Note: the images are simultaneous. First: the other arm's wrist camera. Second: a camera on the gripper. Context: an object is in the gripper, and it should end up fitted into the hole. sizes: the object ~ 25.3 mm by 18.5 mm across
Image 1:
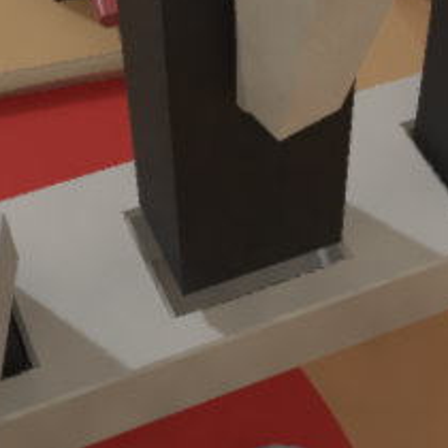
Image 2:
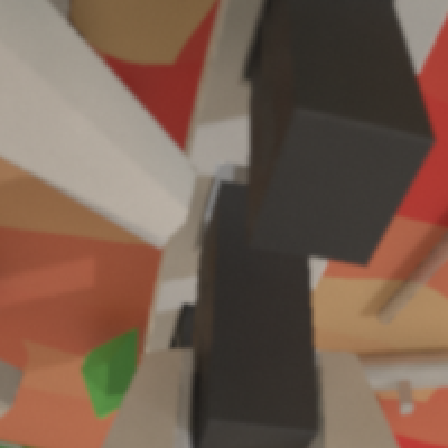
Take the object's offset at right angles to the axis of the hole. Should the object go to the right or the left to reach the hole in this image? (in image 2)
The right

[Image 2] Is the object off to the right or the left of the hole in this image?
The left

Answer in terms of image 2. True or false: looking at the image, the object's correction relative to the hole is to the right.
True

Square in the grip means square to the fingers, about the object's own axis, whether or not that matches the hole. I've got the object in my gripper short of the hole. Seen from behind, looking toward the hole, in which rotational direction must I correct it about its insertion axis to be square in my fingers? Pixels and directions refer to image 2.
Counter-clockwise

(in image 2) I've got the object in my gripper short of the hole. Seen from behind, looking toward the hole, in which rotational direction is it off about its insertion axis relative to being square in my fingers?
Clockwise

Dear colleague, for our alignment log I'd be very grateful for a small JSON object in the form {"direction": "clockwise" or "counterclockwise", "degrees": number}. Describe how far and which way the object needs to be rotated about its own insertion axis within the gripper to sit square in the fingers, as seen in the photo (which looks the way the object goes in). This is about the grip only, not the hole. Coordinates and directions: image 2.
{"direction": "counterclockwise", "degrees": 13}
